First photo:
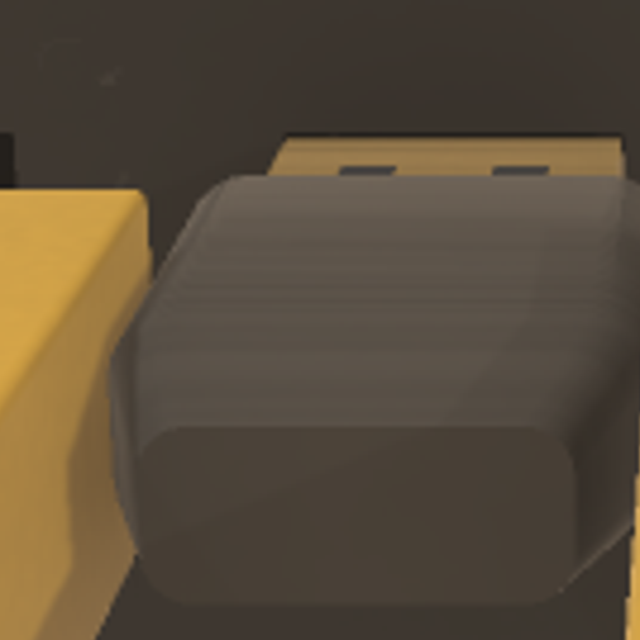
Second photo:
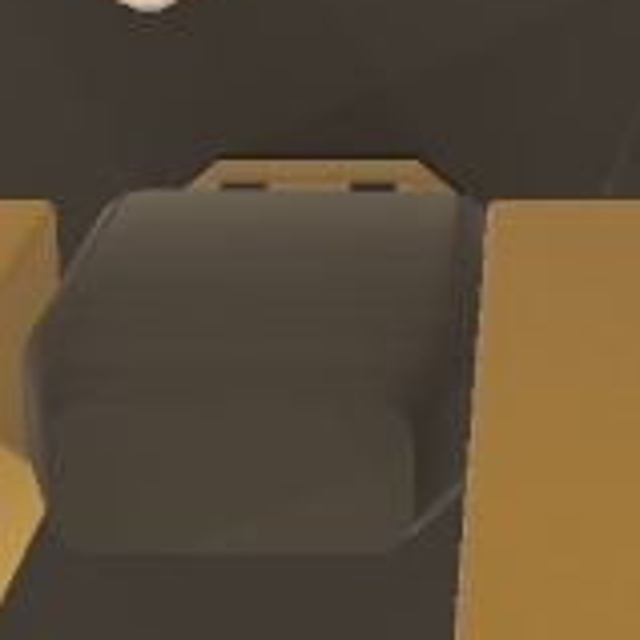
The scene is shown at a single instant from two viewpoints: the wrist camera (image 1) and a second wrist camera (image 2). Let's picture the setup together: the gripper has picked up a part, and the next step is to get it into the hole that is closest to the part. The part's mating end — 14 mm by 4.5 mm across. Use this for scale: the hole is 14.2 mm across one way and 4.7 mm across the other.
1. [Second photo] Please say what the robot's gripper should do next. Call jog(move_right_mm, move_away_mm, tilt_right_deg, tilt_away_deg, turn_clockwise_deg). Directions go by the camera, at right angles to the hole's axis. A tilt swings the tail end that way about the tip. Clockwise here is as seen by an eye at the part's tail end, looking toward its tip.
jog(0.1, 0.0, 0, 0, 0)
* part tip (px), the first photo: x=456, y=187
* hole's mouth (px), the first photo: x=454, y=186
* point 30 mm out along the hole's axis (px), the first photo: x=347, y=530
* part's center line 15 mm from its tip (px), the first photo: x=412, y=331
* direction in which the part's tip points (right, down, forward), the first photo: [0.00, -0.21, 0.98]
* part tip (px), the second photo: x=319, y=200
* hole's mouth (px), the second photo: x=320, y=199
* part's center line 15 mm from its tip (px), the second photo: x=280, y=322
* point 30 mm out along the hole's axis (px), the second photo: x=232, y=489
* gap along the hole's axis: 0.2 mm
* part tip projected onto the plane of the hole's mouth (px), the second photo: x=319, y=199
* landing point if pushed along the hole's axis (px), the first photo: x=456, y=186
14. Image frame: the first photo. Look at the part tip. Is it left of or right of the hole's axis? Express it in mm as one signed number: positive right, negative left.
0.1
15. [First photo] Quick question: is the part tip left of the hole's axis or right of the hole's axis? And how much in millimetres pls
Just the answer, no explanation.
0.1 mm right
